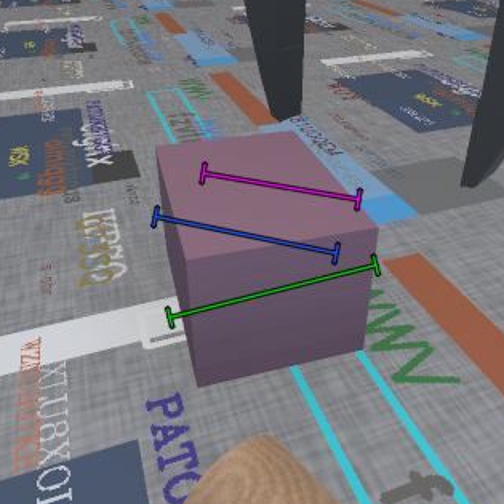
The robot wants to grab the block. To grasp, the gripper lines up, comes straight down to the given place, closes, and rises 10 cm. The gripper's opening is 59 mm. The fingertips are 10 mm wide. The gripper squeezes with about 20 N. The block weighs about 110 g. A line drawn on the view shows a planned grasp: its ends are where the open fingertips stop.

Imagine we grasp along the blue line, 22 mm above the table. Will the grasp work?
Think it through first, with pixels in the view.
Open fingertips: [155, 216] and [336, 253]
Way in: a finger hits the block at [345, 192].
Answer: No
